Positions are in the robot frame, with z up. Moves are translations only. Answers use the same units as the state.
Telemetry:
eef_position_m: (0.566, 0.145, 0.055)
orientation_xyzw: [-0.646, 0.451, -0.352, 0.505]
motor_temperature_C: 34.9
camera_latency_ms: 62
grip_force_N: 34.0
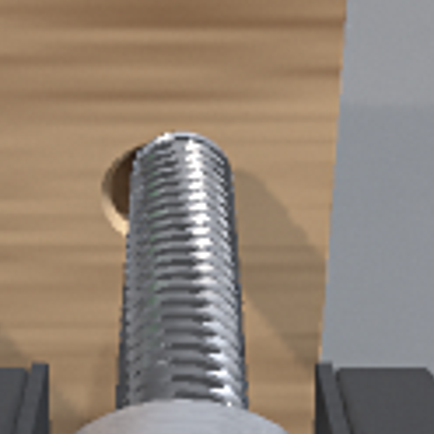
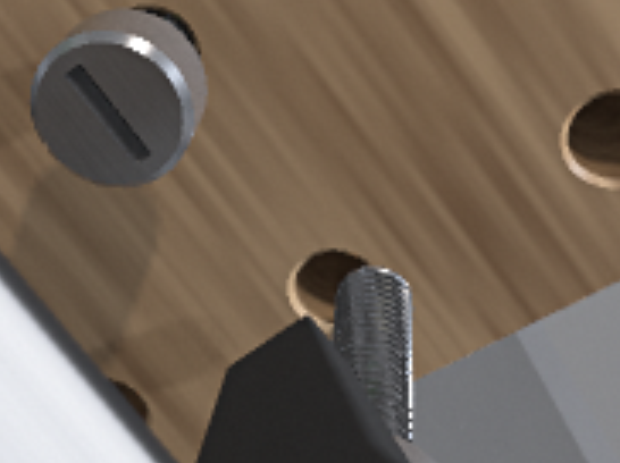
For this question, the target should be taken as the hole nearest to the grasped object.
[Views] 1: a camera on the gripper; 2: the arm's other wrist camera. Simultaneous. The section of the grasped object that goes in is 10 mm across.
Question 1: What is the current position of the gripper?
(0.566, 0.145, 0.055)
